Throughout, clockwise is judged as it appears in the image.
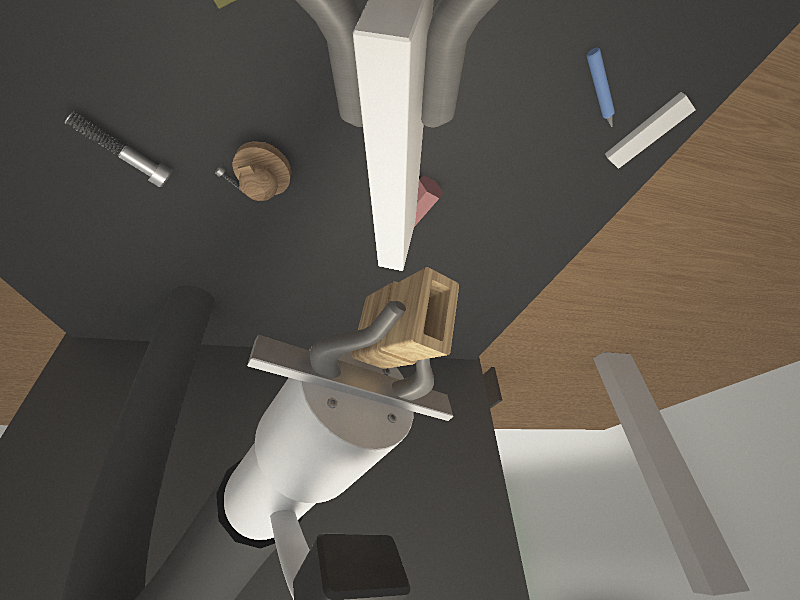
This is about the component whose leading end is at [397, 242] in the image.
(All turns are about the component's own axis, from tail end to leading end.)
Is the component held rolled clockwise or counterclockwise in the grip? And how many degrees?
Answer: 13.0° clockwise
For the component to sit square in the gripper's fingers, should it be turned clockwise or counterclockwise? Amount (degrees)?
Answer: 13.0° counterclockwise
